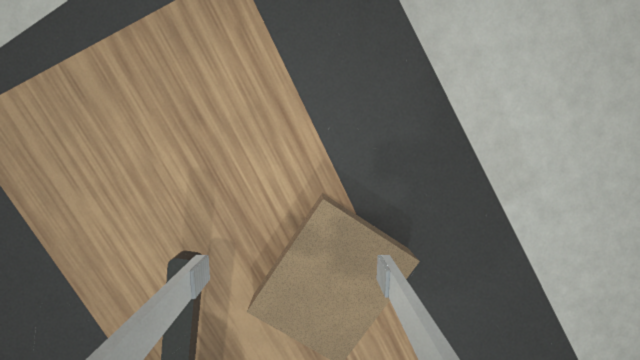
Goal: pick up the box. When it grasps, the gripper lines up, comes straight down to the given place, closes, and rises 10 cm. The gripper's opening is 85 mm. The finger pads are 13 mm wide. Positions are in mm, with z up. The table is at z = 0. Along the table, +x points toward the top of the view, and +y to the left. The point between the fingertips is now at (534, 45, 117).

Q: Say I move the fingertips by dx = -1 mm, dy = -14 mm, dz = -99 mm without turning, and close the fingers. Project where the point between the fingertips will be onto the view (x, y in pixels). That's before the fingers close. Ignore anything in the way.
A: (318, 214)

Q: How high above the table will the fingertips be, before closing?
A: 17 mm

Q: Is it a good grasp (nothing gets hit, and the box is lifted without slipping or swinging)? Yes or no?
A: No

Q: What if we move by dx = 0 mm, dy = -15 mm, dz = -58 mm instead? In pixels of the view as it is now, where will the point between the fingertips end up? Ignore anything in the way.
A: (321, 227)

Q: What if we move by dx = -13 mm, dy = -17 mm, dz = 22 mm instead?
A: (329, 319)
